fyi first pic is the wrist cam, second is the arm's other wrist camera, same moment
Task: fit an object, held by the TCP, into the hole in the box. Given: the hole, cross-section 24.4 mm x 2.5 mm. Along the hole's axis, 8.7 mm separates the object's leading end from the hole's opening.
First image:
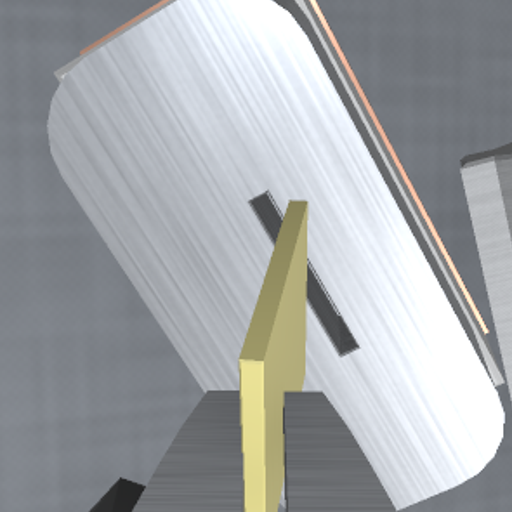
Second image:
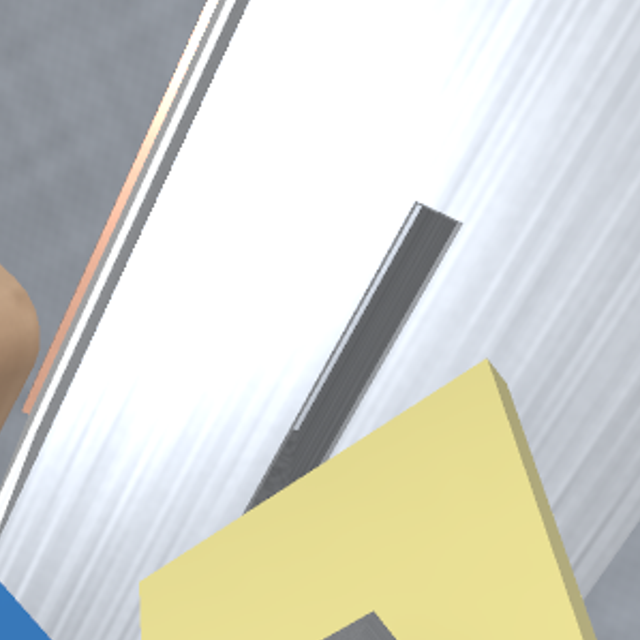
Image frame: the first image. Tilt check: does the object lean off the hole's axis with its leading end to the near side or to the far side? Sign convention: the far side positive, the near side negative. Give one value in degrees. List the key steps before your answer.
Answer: If it were straight, the object would be seen about 23° from end-on
It's seen about 31° from end-on
Its tail end leans 31 - 23 = 8° to the far side, so its leading end points to the near side
Answer: -8

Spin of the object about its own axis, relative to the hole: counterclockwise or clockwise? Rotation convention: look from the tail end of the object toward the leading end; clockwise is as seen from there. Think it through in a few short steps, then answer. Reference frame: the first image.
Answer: Across its leading end, its midline runs from (289, 290) to (306, 291)
Matched to the hole, that would run from (290, 294) to (305, 287)
So it's rolled about 30° clockwise
Answer: clockwise

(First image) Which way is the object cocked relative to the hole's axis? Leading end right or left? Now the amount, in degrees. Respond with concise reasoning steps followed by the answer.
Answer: Leading end at (298, 290)
30 mm back along its center line: (256, 456)
If it were straight, that would be at (292, 420)
The difference has a component of 35.4 px left
At about 11.06 px/mm, that's 35.4 / 11.06 = 3.2 mm
Its tail end leans asin(3.2 / 30) = 6° that way, so its leading end points right
Answer: right, 6 degrees
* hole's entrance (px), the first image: (305, 276)
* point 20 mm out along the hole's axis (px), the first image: (304, 344)
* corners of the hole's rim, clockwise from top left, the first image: (250, 202), (267, 192), (357, 347), (340, 355)
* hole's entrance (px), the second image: (344, 380)
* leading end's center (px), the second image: (318, 483)
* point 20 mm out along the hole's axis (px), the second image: (317, 577)
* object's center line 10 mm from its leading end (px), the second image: (337, 589)
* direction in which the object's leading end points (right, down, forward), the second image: [-0.11, -0.55, 0.83]
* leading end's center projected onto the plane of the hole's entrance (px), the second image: (330, 403)
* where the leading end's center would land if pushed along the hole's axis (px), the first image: (299, 264)
